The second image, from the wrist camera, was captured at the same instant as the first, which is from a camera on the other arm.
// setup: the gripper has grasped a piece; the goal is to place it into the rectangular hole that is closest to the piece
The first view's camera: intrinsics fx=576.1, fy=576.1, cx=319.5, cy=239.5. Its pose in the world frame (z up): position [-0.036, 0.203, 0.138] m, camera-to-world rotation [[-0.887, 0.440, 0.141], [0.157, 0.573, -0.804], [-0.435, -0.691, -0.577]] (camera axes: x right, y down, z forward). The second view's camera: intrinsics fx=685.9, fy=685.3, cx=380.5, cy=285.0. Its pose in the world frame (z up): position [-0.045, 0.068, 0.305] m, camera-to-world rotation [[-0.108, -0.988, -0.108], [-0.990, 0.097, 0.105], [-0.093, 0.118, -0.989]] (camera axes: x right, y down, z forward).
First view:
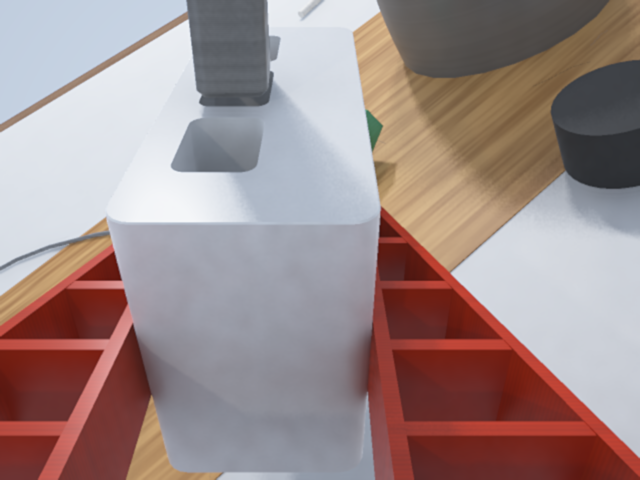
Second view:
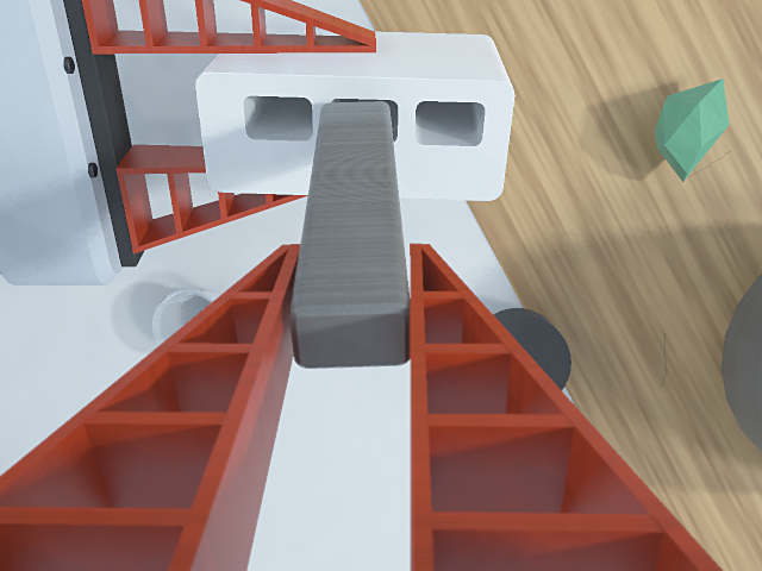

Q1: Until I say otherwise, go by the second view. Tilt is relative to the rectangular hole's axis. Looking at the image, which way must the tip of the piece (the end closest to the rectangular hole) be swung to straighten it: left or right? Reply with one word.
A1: right
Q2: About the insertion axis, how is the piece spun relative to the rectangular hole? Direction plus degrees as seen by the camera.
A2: CCW 2.5°
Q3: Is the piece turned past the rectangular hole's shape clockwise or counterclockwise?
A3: counterclockwise
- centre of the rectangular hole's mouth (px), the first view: (238, 86)
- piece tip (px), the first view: (236, 83)
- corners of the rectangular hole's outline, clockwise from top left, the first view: (212, 69), (275, 69), (268, 106), (196, 106)
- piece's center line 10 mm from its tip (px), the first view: (232, 29)
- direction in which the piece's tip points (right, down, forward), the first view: [0.00, 0.85, 0.53]
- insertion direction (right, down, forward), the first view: [0.00, 0.81, 0.58]
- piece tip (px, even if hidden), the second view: (356, 122)
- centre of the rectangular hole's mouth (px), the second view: (363, 121)
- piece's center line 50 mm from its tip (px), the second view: (354, 196)
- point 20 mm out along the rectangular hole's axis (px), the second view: (359, 146)
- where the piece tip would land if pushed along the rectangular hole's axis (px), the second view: (356, 120)
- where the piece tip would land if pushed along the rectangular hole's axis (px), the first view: (236, 90)
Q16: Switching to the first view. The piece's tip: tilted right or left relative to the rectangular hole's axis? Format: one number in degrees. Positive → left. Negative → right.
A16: 0.6
